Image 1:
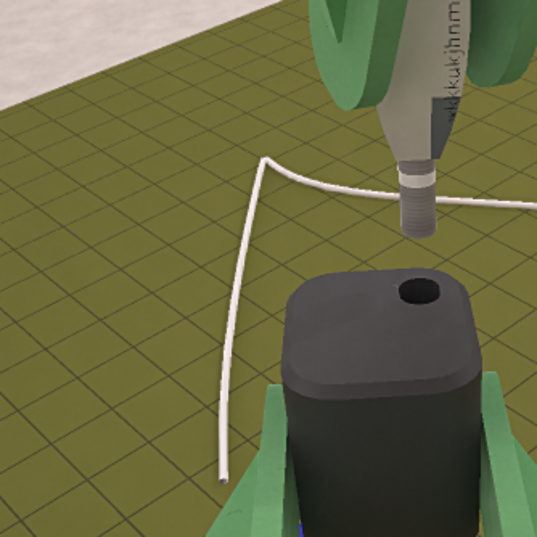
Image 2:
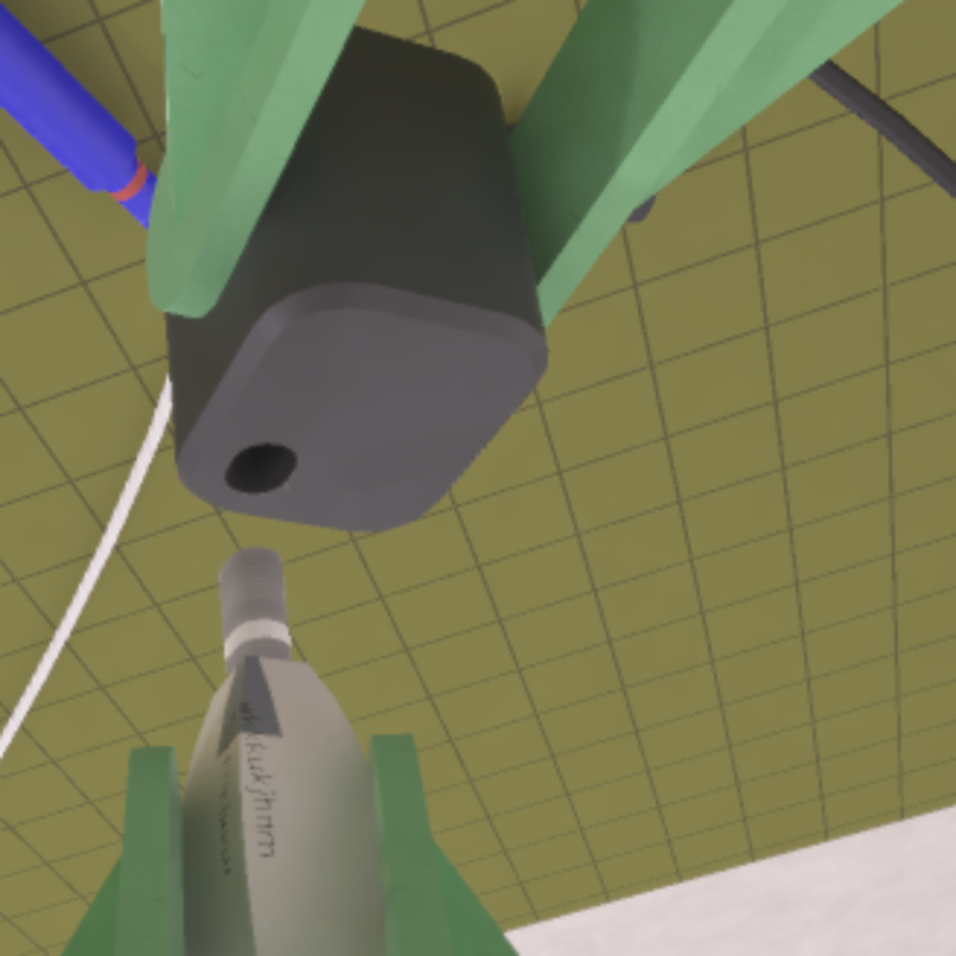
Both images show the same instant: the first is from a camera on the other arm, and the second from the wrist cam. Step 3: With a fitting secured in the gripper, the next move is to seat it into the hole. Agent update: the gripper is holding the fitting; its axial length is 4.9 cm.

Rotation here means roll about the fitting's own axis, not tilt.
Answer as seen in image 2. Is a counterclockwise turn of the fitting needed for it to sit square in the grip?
Yes
